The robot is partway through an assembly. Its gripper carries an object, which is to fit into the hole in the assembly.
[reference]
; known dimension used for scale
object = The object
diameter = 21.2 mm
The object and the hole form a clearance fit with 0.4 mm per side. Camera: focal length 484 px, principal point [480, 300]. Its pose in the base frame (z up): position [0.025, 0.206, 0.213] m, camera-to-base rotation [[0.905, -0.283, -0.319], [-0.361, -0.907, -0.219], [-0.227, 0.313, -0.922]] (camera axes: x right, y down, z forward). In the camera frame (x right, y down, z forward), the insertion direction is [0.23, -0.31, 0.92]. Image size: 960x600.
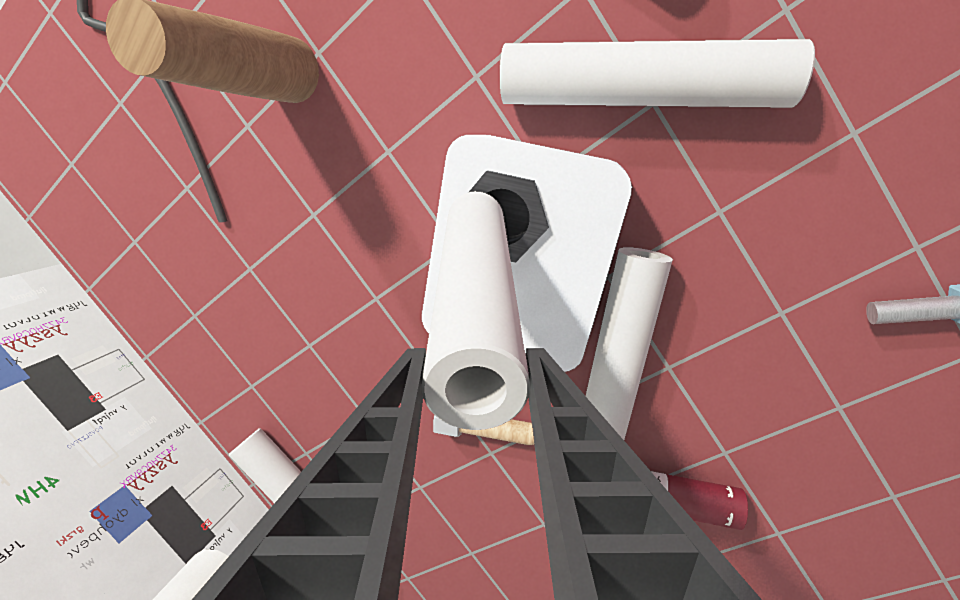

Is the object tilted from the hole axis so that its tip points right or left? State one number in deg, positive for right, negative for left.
-13

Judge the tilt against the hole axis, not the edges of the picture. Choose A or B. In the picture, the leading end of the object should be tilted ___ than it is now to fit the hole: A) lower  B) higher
A

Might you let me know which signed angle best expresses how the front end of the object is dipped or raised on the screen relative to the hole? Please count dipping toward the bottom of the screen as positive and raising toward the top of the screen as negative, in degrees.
-9°

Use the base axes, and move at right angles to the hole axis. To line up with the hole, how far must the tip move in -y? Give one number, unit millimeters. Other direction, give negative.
+3.2

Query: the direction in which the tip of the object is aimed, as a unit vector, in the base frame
[-0.16, 0.24, -0.96]

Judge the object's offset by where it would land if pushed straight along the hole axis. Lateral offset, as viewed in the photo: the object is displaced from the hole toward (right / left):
Left

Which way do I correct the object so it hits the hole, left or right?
right

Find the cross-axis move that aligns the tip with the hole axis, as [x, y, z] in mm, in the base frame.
[8.8, -3.2, 0.0]

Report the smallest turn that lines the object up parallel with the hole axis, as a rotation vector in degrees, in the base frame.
[-14, -9, 0]

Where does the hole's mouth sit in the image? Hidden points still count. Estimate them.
[501, 217]

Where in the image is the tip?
[475, 219]

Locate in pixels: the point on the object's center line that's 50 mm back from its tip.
[475, 274]

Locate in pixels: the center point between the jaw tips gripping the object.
[475, 358]

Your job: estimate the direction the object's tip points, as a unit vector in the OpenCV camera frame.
[-0.01, -0.47, 0.88]

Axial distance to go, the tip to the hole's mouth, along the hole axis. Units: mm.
Unclear from nearly end-on: probably 0 to 17 mm. A side view would settle it.

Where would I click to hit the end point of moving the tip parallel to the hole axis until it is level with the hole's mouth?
[477, 217]

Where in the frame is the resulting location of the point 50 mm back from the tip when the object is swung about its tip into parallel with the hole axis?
[434, 246]
